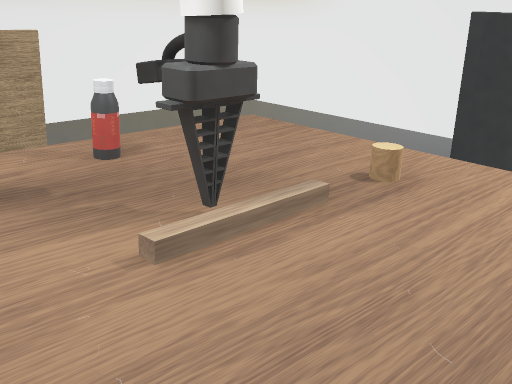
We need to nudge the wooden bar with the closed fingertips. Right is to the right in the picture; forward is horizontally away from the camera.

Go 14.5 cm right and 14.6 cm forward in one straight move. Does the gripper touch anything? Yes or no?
No
